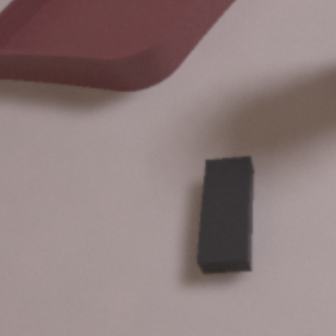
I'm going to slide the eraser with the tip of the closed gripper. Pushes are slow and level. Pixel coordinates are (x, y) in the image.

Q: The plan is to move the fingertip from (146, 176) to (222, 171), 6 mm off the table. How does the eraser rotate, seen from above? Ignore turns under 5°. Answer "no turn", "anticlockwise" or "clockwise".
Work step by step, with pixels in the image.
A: In the image, it goes mostly right.
The center of mass is at (227, 212).
The push's line passes above the center of mass.
Pushing right, above the center of mass, turns it clockwise.
Answer: clockwise
